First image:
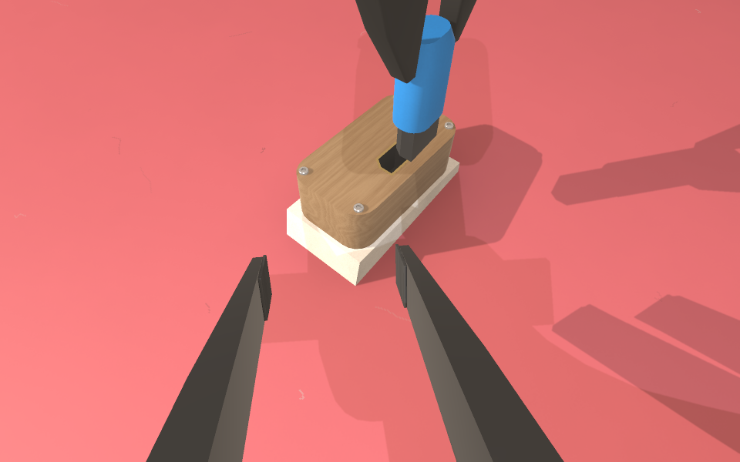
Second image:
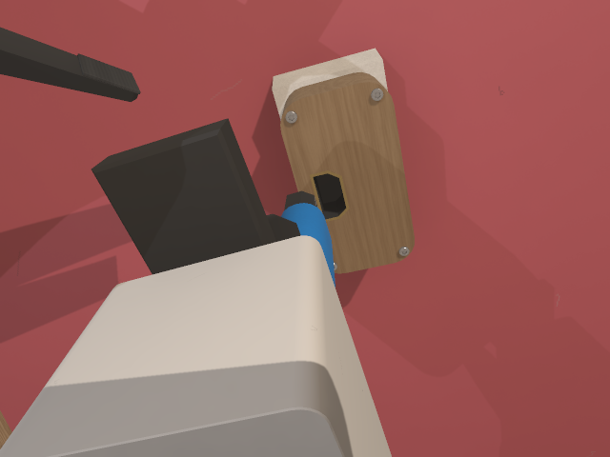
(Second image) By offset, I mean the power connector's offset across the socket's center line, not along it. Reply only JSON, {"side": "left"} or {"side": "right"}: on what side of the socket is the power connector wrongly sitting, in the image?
{"side": "left"}
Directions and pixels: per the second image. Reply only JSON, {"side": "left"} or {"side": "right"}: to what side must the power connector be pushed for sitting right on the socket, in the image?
{"side": "right"}
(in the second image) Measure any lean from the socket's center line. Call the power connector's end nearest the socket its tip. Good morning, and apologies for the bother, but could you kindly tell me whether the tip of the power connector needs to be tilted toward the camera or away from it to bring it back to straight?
Toward
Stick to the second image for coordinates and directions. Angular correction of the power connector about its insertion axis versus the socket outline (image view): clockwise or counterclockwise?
clockwise
